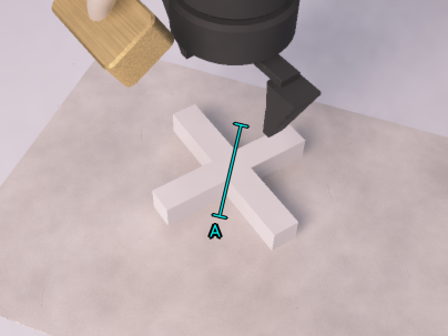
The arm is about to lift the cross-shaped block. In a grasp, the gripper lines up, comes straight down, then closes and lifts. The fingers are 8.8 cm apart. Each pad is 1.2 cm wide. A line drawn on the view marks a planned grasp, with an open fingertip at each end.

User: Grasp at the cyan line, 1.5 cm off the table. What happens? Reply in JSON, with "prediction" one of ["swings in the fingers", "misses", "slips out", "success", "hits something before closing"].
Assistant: {"prediction": "success"}
